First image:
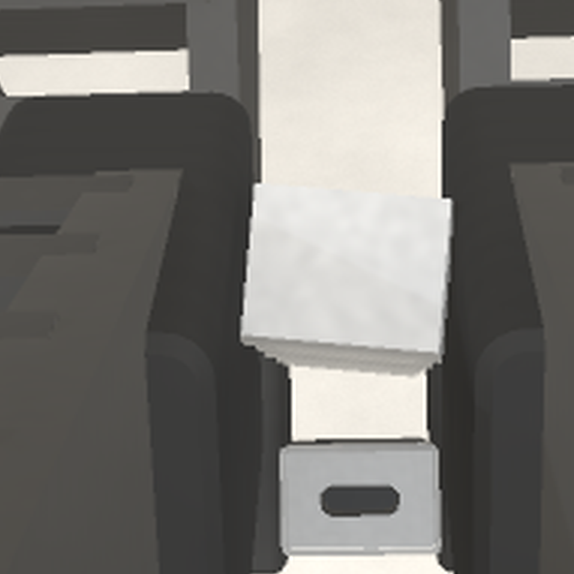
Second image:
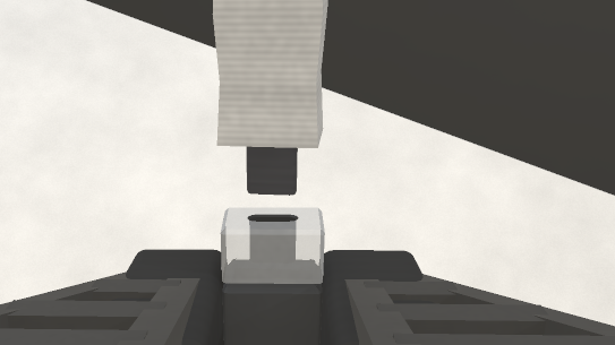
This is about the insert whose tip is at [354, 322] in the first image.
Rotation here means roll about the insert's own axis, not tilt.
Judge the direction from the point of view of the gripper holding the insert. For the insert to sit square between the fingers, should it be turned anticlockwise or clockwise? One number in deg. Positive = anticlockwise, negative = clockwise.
6
